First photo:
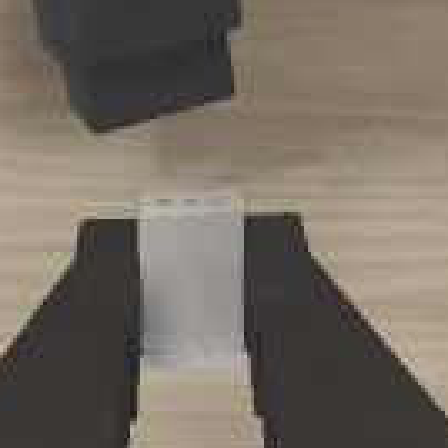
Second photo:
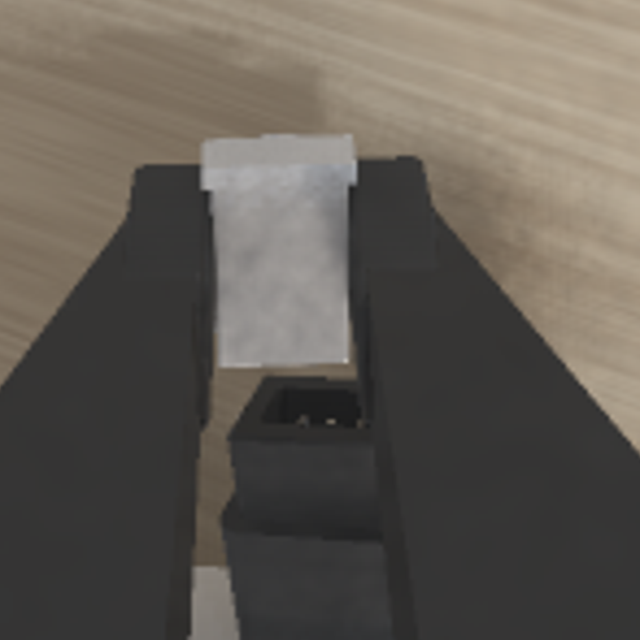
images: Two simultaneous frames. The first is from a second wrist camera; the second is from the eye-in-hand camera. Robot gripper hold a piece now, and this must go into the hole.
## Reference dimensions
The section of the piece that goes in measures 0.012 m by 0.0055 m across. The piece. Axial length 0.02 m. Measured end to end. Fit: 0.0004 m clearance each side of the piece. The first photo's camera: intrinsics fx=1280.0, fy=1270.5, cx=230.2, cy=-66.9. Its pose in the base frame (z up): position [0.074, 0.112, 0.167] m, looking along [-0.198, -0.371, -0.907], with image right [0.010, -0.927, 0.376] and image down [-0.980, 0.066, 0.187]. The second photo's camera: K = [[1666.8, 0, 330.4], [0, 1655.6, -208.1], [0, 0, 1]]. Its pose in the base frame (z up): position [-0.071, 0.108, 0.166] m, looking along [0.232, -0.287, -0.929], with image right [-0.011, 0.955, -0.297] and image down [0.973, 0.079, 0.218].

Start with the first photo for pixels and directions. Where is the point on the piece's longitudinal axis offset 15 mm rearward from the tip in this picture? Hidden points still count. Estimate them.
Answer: (193, 318)
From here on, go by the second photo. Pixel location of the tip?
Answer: (283, 350)
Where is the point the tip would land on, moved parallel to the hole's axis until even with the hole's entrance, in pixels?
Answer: (299, 451)
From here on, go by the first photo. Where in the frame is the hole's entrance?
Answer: (152, 101)
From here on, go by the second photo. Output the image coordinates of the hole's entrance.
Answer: (329, 407)
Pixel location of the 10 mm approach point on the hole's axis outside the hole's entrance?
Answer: (314, 313)
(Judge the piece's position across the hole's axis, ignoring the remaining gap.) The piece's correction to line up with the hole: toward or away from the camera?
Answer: Away
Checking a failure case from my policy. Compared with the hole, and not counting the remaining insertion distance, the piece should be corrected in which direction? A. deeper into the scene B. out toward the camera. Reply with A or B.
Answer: A
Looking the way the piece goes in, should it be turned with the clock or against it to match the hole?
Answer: With it
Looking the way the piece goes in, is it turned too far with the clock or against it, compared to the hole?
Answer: Against it
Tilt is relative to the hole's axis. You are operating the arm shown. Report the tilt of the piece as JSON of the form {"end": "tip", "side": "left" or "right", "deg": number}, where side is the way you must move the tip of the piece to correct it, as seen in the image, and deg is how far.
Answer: {"end": "tip", "side": "right", "deg": 7}
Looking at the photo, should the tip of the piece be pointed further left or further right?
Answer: It should be pointed further right.
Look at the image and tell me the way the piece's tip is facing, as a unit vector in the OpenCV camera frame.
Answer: [0.02, 0.98, 0.22]
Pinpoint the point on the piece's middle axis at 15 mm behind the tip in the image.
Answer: (279, 200)
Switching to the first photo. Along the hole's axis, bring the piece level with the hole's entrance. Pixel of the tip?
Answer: (177, 120)
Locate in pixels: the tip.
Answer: (190, 201)
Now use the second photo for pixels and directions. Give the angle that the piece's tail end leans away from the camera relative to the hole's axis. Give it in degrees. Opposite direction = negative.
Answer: -2
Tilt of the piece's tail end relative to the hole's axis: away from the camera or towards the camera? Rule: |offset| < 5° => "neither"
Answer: neither
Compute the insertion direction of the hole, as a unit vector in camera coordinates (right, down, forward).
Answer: [0.14, 0.97, 0.18]
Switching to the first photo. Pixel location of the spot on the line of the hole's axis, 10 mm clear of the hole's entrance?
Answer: (164, 177)
